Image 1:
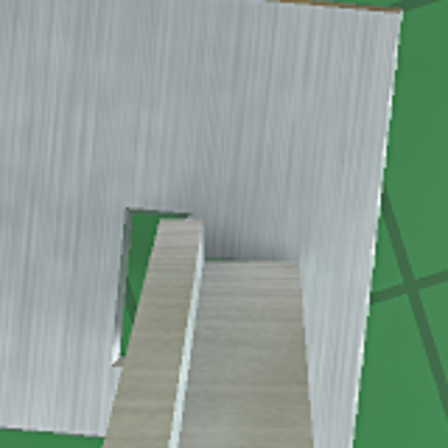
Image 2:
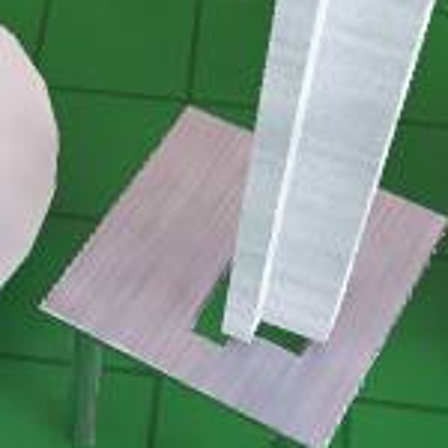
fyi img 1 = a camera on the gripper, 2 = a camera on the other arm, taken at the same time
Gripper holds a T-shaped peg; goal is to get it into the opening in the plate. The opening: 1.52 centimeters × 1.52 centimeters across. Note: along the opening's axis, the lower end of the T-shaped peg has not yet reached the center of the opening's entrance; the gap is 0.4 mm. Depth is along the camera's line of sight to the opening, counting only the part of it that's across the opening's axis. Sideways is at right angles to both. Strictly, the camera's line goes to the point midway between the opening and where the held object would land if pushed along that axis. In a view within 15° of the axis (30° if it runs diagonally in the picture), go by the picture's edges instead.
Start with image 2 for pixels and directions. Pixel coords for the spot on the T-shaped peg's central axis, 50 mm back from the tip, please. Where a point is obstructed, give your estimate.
[343, 68]

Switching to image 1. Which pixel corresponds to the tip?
[229, 286]

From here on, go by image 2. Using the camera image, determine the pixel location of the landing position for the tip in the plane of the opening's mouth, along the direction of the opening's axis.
[283, 315]

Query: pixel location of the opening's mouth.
[261, 312]

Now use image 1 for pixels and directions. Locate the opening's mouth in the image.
[199, 294]

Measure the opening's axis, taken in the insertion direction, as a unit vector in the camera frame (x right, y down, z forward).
[0.00, -0.16, 0.99]

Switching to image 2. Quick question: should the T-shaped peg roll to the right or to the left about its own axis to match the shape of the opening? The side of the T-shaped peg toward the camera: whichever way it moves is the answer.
Left

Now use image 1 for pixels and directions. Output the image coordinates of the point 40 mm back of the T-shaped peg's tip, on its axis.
[220, 419]

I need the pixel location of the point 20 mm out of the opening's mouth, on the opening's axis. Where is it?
[200, 354]

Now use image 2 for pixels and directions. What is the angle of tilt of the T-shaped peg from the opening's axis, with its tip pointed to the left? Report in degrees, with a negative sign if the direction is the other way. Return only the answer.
-2.2

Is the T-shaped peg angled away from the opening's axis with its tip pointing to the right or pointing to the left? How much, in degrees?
Right, 2.2°

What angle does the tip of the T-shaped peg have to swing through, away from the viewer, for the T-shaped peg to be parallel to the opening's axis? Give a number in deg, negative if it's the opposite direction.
0.3

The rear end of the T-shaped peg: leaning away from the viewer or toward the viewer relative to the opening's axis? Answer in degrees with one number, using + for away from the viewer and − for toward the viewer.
0.3

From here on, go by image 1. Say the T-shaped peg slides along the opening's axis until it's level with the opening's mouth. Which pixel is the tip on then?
[229, 285]

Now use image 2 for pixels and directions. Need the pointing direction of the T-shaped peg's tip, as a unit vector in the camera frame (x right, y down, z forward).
[0.07, 0.54, 0.84]

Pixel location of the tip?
[284, 313]

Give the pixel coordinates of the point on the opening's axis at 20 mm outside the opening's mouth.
[284, 232]

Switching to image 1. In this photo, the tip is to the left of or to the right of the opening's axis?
Right

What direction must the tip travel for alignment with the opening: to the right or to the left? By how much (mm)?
Left, 3.1 mm
